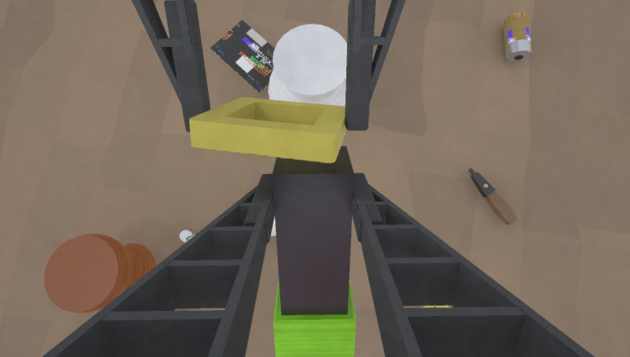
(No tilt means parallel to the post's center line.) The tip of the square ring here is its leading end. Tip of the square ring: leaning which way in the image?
Left
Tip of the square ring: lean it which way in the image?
Right
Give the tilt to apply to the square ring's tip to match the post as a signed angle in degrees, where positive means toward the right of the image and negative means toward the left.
+4°
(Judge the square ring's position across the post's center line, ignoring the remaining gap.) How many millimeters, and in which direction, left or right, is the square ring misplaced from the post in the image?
11 mm, left
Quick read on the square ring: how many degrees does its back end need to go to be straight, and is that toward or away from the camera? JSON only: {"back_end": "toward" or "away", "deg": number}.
{"back_end": "toward", "deg": 2}
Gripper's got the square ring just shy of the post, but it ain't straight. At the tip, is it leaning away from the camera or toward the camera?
Toward
